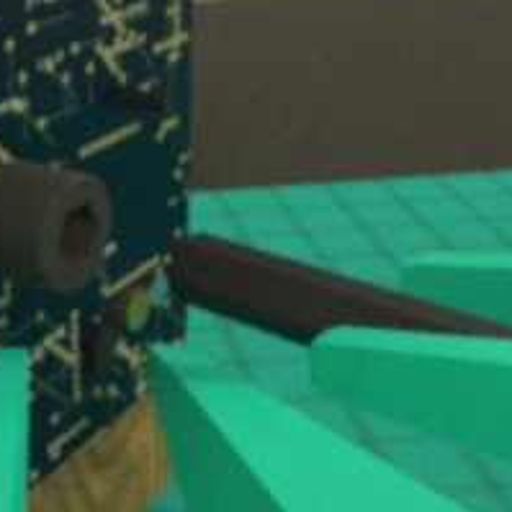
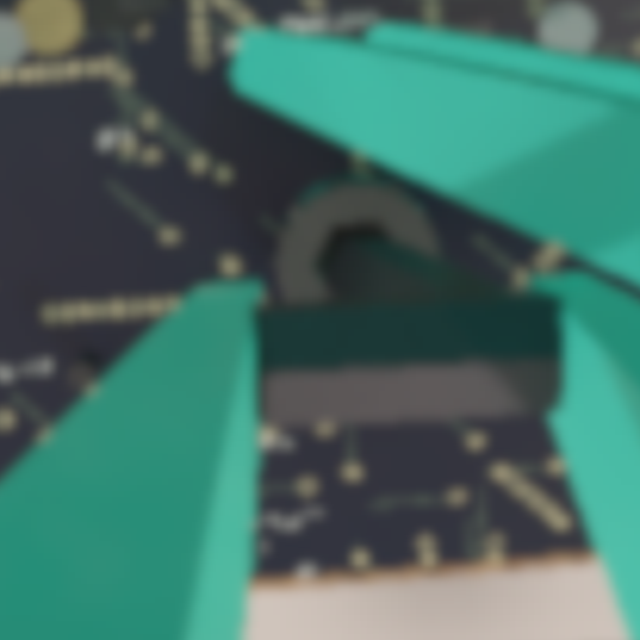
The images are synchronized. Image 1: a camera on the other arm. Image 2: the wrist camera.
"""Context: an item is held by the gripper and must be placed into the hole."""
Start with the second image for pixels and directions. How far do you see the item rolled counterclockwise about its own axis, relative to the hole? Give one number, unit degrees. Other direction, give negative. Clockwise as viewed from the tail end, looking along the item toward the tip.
-3
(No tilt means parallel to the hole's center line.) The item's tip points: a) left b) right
a
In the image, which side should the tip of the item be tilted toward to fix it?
Right
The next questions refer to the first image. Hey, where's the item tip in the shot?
(184, 264)
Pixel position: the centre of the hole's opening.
(78, 235)
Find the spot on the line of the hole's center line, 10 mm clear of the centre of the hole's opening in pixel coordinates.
(137, 250)
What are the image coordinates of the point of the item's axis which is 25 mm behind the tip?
(347, 319)
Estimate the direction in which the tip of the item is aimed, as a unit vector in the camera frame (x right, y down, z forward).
[-0.70, -0.29, 0.66]
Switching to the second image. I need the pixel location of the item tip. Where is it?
(369, 281)
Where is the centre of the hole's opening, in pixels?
(359, 263)
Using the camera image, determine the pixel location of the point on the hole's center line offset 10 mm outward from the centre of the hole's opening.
(361, 273)
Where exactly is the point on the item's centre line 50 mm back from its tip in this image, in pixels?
(489, 352)
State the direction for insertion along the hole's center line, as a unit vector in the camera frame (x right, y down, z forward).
[0.00, -0.07, 1.00]
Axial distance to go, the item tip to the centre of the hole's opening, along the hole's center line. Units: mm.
18.1 mm
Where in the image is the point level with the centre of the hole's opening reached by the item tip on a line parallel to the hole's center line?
(365, 263)
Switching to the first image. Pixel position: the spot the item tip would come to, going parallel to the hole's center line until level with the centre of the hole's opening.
(75, 237)
